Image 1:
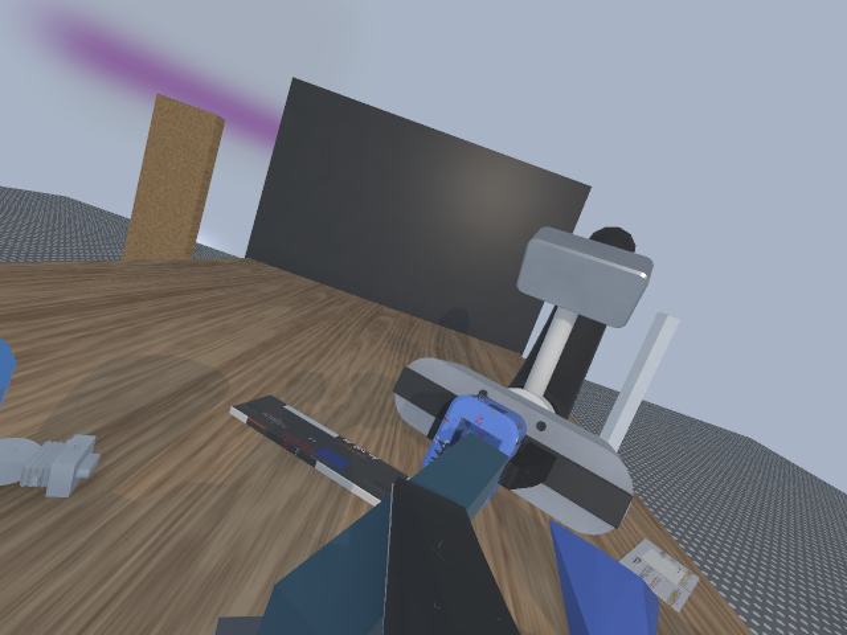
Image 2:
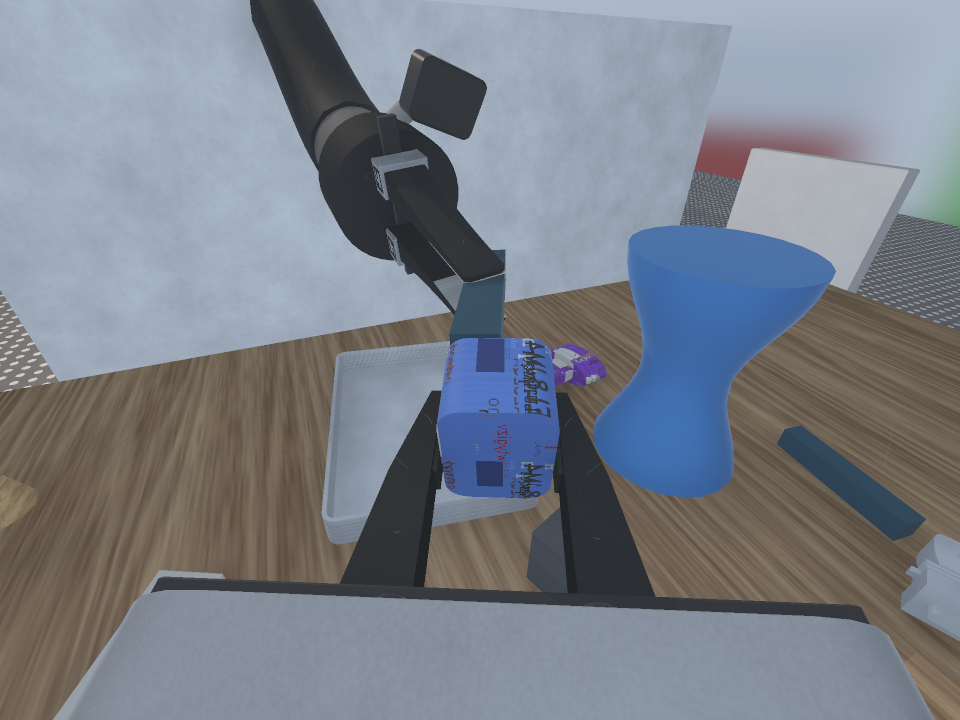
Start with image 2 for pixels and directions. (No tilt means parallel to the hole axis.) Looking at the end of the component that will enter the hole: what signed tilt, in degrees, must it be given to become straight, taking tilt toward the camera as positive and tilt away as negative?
-13°
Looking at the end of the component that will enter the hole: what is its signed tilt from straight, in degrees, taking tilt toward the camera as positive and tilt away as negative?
13°
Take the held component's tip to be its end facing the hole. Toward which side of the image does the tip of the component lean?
Left
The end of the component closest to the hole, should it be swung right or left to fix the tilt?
It should be swung right.
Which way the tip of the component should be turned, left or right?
It should be turned to the right.
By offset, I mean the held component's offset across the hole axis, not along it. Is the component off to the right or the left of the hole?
It's off to the left.
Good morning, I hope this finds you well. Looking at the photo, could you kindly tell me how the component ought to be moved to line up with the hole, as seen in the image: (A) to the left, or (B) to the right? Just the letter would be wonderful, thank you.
B
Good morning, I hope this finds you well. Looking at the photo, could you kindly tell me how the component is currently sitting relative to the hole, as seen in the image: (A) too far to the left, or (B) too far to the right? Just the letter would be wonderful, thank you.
A
